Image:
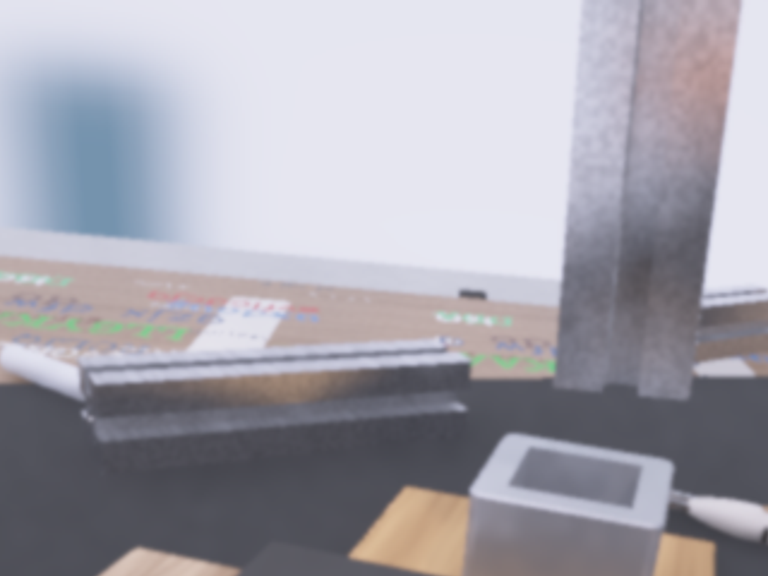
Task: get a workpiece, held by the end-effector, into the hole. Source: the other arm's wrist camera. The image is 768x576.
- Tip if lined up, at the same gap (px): (595, 365)
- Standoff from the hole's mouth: 19 mm

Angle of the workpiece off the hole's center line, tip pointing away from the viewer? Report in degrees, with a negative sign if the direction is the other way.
-1
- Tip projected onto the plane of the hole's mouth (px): (606, 489)

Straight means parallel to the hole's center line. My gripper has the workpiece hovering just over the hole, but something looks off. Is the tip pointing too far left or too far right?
Too far right.
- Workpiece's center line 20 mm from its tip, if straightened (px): (649, 245)

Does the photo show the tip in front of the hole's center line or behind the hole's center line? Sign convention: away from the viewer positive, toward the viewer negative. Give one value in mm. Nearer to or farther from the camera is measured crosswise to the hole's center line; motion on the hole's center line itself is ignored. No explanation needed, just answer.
-4

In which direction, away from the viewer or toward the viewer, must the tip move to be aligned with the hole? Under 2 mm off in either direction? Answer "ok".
Away

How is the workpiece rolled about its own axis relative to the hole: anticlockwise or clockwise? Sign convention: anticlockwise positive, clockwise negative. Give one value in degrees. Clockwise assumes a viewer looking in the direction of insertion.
0
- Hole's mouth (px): (577, 475)
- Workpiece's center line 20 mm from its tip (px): (640, 244)
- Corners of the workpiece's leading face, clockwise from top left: (572, 357), (693, 368), (688, 400), (553, 387)
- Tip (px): (626, 377)
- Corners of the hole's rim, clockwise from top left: (529, 445), (643, 465), (632, 508), (506, 486)
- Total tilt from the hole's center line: 4°
